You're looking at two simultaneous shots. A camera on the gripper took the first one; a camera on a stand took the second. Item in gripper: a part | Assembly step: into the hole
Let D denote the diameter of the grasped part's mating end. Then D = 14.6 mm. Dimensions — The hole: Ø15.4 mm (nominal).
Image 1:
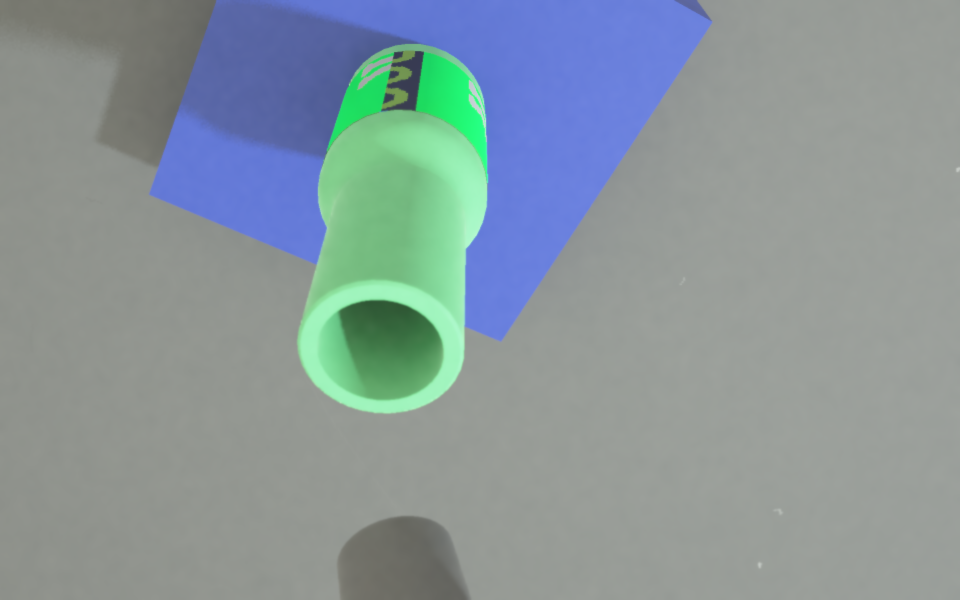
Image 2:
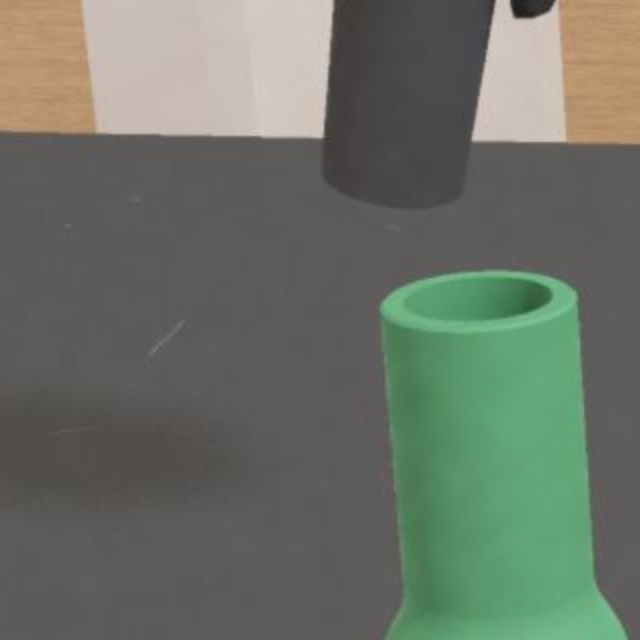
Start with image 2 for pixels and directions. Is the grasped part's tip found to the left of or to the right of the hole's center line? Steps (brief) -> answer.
Tip at (392, 179), hole at (478, 298)
Gap along the axis ≈ 17.0 mm
Pushed straight in, it lands at (406, 349)
Its miss has a component of 75.3 px left
Scale that way ≈ 10.07 px/mm
Offset = 75.3 / 10.07 = 7.5 mm
Final answer: left

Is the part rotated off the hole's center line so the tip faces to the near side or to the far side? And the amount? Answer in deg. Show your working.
If it were straight, the part would be seen about 75° from end-on
It's seen about 67° from end-on
Its tail end leans 75 - 67 = 8° to the near side, so its tip points to the far side
Final answer: far side, 8 deg

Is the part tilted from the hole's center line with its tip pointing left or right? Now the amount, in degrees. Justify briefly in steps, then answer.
Tip at (392, 179)
10 mm back along its center line: (404, 81)
If it were straight, that would be at (383, 76)
The difference has a component of 20.4 px right
At about 10.73 px/mm, that's 20.4 / 10.73 = 1.9 mm
Its tail end leans asin(1.9 / 10) = 11° that way, so its tip points left
Final answer: left, 11 deg

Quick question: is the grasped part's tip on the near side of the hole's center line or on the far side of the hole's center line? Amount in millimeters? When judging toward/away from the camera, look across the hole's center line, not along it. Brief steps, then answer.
Image 2: tip at (392, 179), hole at (478, 298)
Image 1: tip at (395, 557), hole at (380, 351)
Let g be the gap along the axis, d the offset away from image 2's camera, and s the offset to the right in image 2
s ≈ -7.5 mm
In image 2 it looks 11.8 mm out along the axis: 0.96 g + 0.29 d = 11.8
In image 1 it looks 23.3 mm out along the axis: 0.61 g - 0.58 d - 0.54 s = 23.3
Solving: g = 16.9 mm, d = -15.4 mm
Final answer: near side, 15.4 mm
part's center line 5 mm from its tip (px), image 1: (403, 592)
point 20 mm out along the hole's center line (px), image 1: (363, 470)
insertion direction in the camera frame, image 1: [0.00, -0.56, 0.83]
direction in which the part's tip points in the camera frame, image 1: [-0.24, -0.55, 0.80]
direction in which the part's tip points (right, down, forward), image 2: [-0.18, 0.86, 0.48]
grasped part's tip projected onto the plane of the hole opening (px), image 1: (405, 454)

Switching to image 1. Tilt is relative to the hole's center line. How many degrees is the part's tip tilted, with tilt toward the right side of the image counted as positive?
-14°

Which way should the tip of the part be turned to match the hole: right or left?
Right

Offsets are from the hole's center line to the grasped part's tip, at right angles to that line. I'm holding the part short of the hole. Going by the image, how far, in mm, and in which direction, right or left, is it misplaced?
4.5 mm, right
